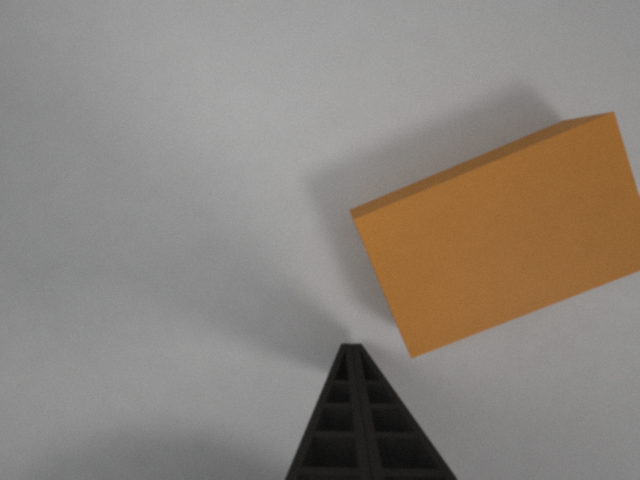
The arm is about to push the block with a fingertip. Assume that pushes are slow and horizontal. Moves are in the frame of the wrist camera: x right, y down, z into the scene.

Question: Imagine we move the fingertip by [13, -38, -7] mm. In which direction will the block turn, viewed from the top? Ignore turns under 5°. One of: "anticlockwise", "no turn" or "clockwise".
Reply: clockwise

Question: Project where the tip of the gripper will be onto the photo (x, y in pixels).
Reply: [389, 260]

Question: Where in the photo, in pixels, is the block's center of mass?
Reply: [490, 234]
